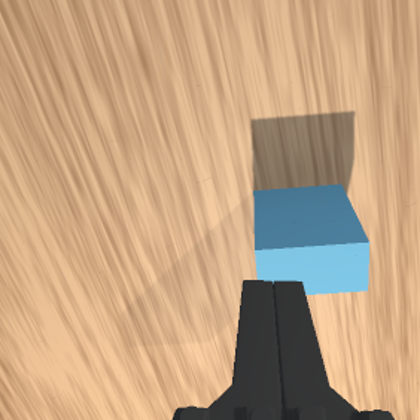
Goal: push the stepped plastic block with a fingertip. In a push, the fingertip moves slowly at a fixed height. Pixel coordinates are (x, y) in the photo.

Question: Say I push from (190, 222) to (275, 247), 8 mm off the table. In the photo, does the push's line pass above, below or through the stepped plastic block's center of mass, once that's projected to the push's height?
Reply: Below it

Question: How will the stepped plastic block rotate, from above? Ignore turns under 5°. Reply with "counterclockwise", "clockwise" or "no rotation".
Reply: counterclockwise
